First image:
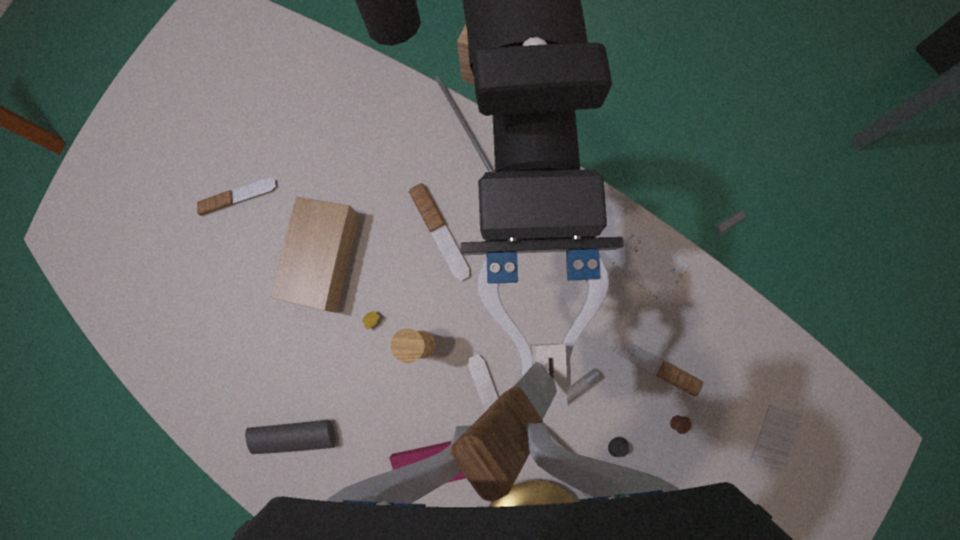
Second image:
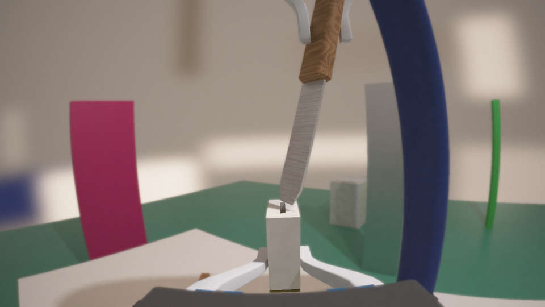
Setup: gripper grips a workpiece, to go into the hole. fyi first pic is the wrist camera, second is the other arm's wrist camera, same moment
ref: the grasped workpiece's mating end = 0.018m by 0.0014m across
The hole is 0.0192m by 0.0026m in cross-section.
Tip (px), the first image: (548, 373)
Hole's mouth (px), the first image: (551, 376)
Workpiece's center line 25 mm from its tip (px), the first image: (540, 385)
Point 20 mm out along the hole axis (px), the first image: (556, 379)
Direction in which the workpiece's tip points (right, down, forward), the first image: [0.29, -0.01, 0.96]
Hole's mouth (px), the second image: (282, 207)
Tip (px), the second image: (286, 202)
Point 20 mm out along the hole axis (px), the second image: (281, 168)
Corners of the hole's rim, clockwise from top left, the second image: (280, 202), (285, 202), (285, 213), (280, 213)
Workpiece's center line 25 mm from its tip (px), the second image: (298, 153)
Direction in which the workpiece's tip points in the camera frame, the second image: [-0.23, 0.97, -0.04]
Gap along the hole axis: 2.8 mm
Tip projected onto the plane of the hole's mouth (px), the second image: (286, 208)
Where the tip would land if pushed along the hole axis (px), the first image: (547, 373)
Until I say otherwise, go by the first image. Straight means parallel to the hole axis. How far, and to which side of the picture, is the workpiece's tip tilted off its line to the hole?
15° to the right
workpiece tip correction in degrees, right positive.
-15
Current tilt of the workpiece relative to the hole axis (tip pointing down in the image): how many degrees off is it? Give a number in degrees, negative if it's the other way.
-8
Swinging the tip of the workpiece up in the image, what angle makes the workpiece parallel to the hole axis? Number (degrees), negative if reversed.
-8
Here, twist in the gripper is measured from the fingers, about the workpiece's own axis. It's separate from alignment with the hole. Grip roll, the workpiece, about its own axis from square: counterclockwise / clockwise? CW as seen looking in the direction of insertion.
Counterclockwise
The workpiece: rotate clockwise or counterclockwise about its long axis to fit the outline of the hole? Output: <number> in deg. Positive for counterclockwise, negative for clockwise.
-32
